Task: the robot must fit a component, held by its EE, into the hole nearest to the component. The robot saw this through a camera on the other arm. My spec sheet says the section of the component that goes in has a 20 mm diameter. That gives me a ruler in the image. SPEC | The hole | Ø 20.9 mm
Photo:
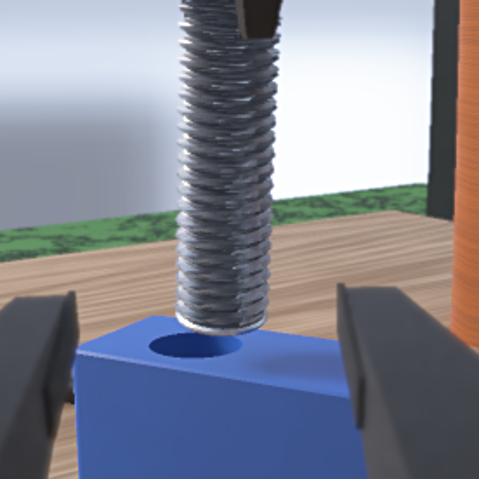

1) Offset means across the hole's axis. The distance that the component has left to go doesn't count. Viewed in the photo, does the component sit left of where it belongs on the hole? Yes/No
No
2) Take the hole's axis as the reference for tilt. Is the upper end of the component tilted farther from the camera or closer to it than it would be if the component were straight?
closer
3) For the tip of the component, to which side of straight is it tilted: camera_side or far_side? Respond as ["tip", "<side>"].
["tip", "far_side"]
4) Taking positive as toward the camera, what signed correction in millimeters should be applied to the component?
-10.6 mm
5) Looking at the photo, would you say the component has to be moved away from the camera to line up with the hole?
Yes
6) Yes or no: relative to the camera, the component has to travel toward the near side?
No
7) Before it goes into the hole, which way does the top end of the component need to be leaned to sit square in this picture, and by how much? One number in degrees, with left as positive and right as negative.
2°
